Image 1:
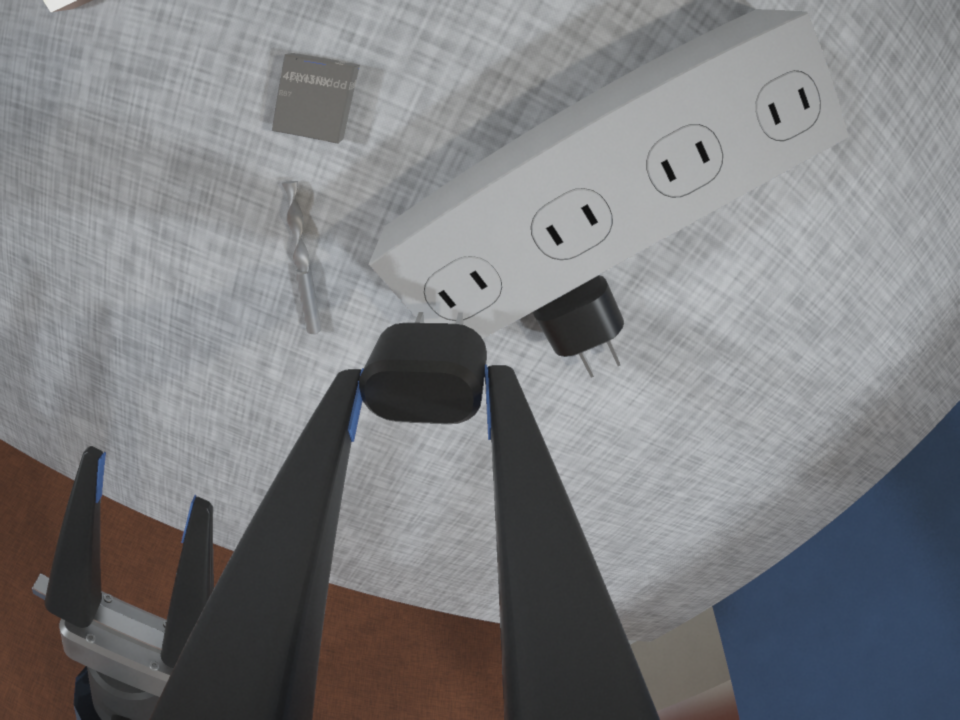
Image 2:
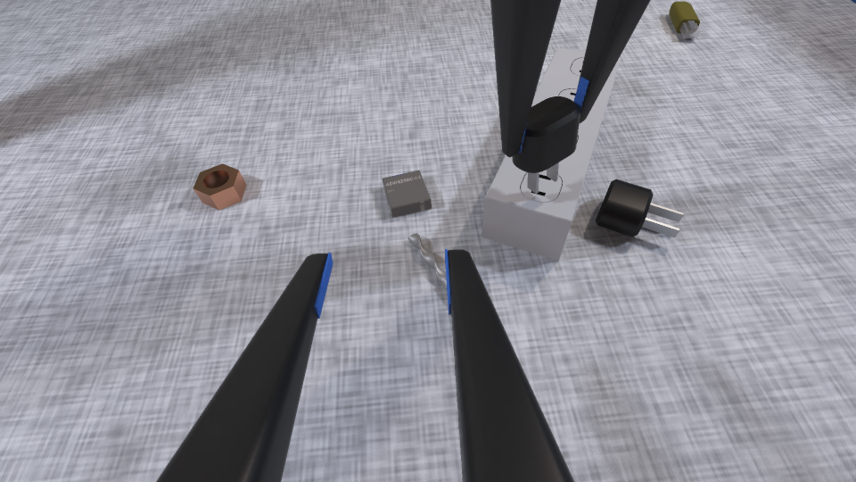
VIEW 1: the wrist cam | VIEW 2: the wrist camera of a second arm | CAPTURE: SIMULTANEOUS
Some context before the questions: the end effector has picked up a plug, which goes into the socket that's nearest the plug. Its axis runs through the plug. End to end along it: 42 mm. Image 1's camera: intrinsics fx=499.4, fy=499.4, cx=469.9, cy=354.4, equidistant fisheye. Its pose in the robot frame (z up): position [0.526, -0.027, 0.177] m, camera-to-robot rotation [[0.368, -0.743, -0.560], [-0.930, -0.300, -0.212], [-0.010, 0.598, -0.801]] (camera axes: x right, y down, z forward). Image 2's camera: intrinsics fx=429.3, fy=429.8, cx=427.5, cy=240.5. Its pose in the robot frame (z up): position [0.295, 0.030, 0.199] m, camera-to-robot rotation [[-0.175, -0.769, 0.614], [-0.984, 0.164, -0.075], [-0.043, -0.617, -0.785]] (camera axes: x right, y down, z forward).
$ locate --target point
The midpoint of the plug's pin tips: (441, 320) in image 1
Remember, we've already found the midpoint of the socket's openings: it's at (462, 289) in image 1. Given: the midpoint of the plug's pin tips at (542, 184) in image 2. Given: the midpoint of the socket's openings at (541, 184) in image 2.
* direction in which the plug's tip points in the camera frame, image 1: [0.09, -0.52, 0.85]
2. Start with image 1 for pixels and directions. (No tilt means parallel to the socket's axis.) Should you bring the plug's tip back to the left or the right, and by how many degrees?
The left, 5.1°
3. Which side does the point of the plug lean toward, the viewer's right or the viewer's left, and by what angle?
The viewer's right, 5.1°
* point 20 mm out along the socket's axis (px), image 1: (461, 322)
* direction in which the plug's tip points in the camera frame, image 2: [0.16, 0.64, 0.75]
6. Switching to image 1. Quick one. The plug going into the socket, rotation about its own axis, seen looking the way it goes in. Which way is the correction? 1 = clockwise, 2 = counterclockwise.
2
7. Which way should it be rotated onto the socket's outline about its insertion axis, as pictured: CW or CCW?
CCW
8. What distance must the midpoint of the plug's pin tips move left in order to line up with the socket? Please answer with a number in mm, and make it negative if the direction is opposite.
-6
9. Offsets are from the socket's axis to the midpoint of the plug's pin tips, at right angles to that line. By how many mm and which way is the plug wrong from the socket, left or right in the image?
6 mm left
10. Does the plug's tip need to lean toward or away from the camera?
It needs to lean toward the camera.
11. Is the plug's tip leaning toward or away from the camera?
It's leaning away from the camera.
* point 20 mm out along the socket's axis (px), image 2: (547, 156)
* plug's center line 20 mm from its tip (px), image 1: (431, 352)
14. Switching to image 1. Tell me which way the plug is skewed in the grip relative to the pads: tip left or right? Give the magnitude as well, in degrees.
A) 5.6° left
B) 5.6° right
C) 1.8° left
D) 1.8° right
B
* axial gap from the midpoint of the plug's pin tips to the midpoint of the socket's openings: 9 mm
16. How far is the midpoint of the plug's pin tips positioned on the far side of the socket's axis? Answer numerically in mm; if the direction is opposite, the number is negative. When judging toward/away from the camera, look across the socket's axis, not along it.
7
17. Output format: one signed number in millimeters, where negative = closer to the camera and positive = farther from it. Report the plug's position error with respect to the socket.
7
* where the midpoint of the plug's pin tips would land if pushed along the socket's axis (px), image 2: (539, 196)
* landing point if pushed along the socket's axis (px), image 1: (443, 306)
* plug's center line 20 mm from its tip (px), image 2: (544, 153)
